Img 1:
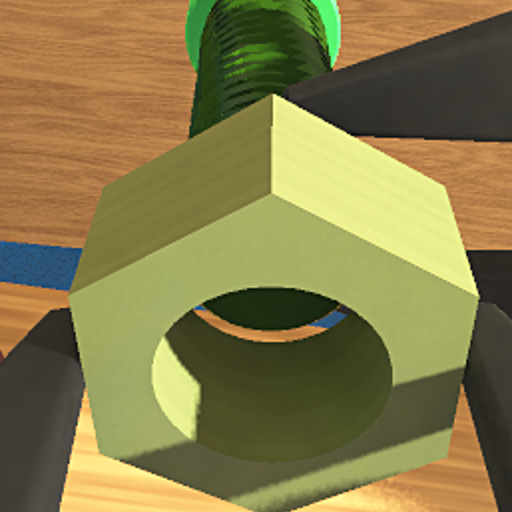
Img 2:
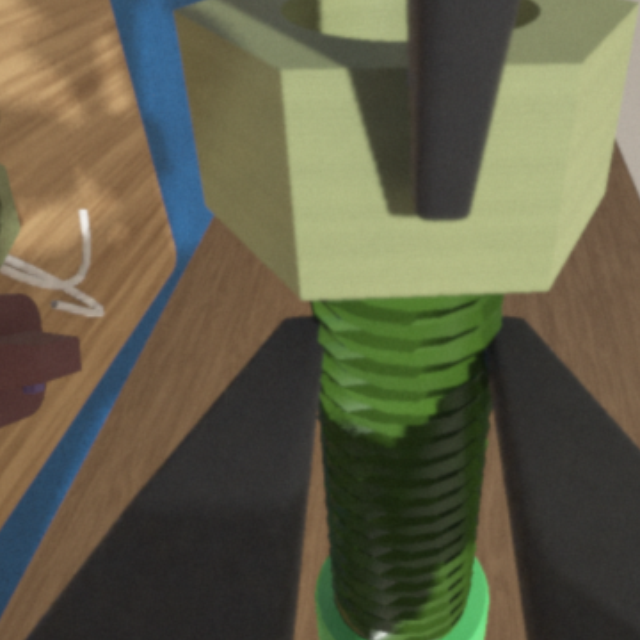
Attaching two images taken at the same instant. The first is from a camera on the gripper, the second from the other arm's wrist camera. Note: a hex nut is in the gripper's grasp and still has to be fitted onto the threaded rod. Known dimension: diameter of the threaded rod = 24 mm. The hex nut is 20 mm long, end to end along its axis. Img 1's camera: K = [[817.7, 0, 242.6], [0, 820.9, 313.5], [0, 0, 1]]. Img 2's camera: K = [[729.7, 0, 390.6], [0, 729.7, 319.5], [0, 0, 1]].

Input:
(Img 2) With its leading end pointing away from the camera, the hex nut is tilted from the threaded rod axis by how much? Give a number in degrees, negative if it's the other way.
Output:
-2

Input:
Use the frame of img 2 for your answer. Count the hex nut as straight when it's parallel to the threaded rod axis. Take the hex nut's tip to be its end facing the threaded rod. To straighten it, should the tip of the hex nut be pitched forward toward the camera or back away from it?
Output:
The tip should be pitched back away from the camera.

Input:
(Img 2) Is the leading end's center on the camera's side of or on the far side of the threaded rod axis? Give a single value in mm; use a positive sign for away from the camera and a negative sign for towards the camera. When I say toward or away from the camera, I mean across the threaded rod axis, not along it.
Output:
0.0
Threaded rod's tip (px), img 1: (272, 262)
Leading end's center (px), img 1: (272, 265)
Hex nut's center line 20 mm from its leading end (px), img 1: (271, 380)
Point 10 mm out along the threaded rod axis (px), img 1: (274, 314)
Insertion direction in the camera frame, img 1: [0.00, -0.63, 0.78]
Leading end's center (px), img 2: (407, 201)
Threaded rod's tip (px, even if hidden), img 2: (406, 207)
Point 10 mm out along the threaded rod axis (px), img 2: (408, 121)
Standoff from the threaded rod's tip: 0.7 mm
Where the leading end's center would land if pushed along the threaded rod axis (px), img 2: (407, 207)
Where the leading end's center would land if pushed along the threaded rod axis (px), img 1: (272, 262)

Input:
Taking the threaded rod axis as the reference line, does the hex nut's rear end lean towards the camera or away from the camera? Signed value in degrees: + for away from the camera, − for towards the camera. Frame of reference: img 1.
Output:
0

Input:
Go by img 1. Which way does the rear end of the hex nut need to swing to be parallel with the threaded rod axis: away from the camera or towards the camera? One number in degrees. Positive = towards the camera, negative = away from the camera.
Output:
0
